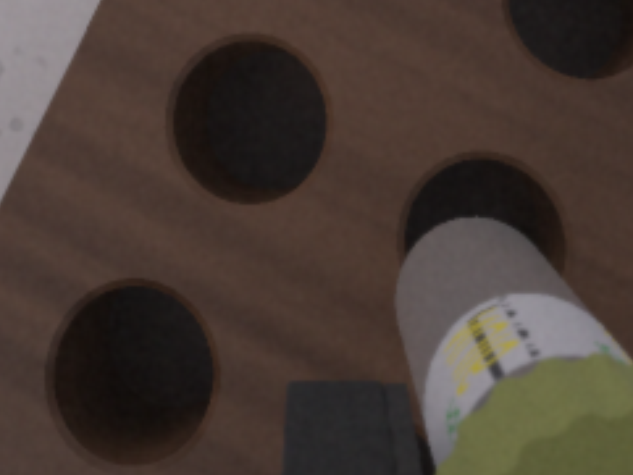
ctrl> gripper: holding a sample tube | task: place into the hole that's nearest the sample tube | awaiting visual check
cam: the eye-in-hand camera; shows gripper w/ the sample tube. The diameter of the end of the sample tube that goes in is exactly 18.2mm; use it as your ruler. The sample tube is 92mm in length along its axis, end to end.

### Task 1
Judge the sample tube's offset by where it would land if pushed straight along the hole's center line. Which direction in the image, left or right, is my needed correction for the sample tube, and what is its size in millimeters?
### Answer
Right, 2 mm
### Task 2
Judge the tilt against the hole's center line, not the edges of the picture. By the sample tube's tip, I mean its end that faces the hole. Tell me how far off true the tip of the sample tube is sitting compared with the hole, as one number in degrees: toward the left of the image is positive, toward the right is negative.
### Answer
3°
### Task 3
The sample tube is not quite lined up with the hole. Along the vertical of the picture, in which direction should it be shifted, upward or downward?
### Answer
Upward
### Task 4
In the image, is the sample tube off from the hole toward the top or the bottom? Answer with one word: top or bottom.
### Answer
bottom
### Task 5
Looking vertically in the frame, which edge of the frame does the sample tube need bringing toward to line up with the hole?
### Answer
The top edge
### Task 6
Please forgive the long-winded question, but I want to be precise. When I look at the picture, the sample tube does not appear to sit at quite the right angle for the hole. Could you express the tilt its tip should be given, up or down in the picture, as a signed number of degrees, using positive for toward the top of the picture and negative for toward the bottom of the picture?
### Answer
-5°
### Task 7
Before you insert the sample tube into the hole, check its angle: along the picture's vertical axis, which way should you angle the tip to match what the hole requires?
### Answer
Down
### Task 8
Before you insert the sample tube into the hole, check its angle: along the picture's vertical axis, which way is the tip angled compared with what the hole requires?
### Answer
Up
